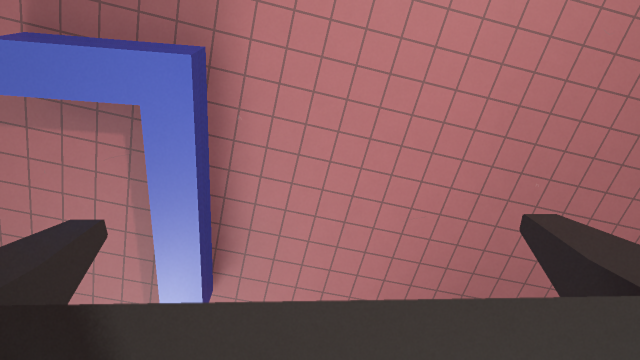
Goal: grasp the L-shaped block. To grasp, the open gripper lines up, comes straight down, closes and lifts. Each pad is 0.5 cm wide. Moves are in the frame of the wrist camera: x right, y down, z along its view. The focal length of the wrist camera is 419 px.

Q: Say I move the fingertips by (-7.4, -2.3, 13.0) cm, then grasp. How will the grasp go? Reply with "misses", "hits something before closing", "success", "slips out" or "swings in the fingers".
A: success

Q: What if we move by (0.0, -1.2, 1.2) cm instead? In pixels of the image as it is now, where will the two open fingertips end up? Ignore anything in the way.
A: (127, 176) and (500, 172)
